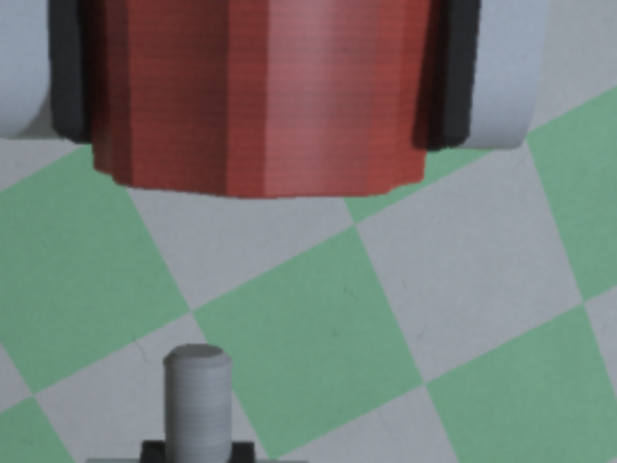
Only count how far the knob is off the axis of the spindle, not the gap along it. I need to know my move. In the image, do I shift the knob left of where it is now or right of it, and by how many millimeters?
Left of it, 4.9 mm
